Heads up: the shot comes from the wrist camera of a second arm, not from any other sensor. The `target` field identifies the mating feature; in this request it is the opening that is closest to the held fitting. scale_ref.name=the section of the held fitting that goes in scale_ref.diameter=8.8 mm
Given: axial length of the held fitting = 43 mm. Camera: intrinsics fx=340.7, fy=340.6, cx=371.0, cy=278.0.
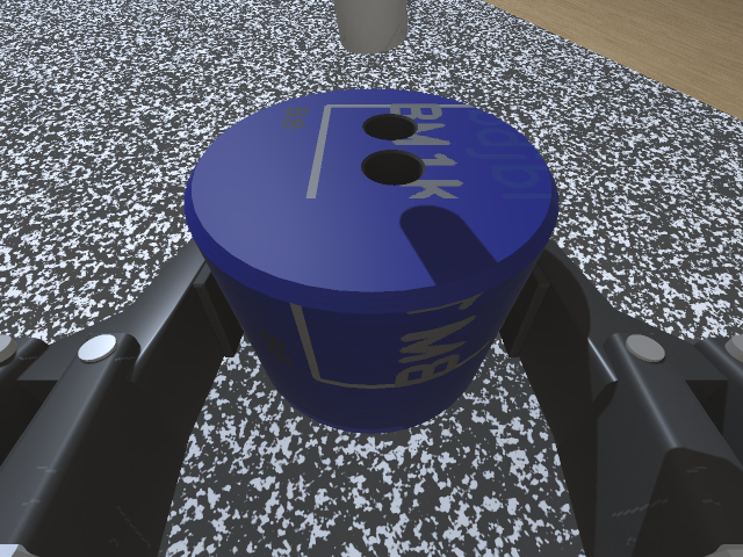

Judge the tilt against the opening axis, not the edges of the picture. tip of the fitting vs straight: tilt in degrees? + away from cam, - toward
+5°

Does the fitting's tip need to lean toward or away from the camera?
It needs to lean toward the camera.

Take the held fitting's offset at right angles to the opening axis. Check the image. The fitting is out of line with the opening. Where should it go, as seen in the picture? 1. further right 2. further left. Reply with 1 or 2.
1

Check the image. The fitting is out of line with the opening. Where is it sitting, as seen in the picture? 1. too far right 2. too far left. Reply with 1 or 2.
2

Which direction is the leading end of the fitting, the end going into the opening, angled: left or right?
right

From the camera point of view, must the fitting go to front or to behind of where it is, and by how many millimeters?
To front, 1.3 mm

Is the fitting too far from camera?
Yes

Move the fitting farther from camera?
No
